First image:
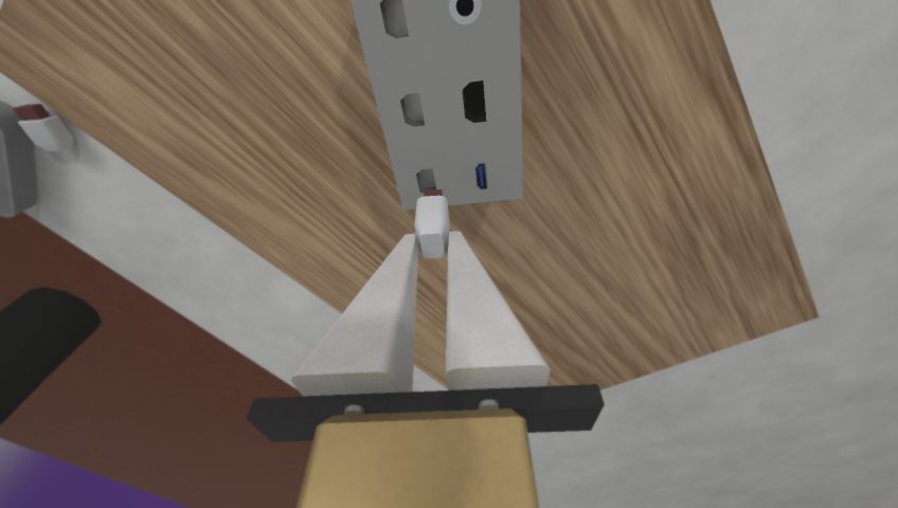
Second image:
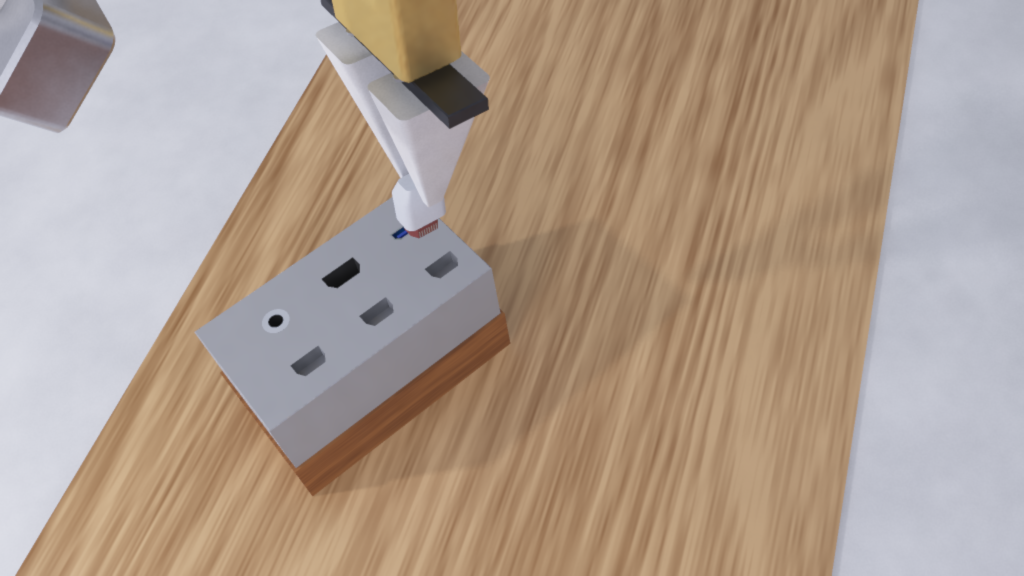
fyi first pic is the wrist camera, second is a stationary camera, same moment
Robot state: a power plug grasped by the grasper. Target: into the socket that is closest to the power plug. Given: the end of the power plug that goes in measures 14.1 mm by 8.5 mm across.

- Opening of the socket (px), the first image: (426, 182)
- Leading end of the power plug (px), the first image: (434, 202)
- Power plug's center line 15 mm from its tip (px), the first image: (433, 222)
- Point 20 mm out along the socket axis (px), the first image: (422, 201)
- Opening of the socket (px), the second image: (443, 265)
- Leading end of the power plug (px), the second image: (423, 228)
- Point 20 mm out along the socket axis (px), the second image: (436, 240)
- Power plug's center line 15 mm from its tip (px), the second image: (419, 204)
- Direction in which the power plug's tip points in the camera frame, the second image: [0.04, 0.64, 0.77]
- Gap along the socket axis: 24.0 mm
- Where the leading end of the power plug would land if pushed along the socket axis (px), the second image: (432, 259)
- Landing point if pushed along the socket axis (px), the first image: (438, 178)

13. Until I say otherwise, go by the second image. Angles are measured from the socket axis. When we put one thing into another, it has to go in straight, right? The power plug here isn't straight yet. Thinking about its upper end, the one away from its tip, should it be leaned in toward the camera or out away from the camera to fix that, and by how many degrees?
In toward the camera, 5 degrees.

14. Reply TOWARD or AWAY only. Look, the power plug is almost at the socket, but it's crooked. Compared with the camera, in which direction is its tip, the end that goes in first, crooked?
TOWARD

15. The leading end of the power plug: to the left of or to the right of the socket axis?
Left

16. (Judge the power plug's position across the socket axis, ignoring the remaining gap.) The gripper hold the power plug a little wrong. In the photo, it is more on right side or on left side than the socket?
Left side

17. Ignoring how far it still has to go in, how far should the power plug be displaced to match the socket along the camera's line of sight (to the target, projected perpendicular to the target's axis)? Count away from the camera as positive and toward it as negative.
-5.4 mm

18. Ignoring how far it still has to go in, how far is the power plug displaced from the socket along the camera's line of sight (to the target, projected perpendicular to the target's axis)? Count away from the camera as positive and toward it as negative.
+5.4 mm

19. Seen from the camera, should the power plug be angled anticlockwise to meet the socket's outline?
Yes

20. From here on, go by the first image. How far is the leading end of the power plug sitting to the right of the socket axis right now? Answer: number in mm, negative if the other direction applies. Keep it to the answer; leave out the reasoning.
5.7

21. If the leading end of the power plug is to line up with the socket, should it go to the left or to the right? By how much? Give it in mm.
5.7 mm left
